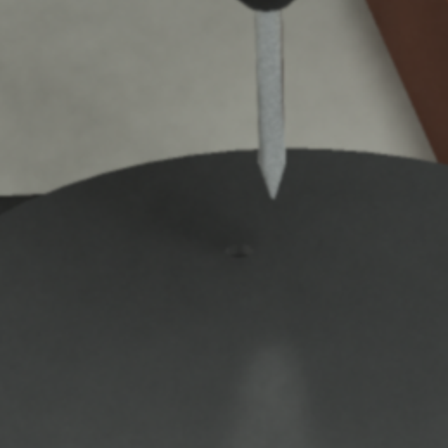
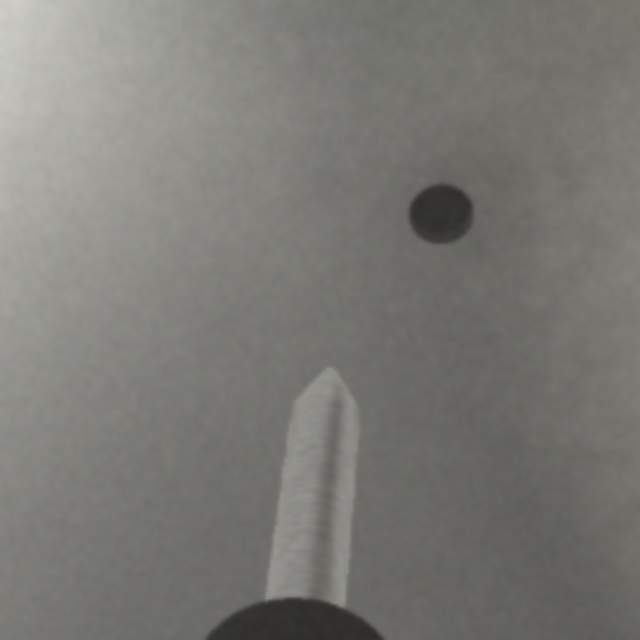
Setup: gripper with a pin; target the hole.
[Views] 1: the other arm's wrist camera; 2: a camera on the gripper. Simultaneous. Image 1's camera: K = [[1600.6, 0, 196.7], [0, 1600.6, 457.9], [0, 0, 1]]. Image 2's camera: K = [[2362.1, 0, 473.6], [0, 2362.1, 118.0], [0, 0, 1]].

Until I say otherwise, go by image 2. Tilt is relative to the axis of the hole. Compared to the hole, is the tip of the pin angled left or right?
Right.
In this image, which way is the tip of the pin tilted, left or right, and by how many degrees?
Right, 3 degrees
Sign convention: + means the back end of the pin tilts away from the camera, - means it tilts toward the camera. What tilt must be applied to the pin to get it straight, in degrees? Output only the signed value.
+2
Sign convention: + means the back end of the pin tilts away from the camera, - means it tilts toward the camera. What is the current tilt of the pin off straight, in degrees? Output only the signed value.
-2
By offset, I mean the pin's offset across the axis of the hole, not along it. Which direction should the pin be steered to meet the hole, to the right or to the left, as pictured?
It should be steered to the right.
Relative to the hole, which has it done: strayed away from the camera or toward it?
away
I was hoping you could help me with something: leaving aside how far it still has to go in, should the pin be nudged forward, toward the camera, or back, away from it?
forward
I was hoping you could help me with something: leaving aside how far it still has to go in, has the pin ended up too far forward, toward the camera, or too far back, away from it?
back
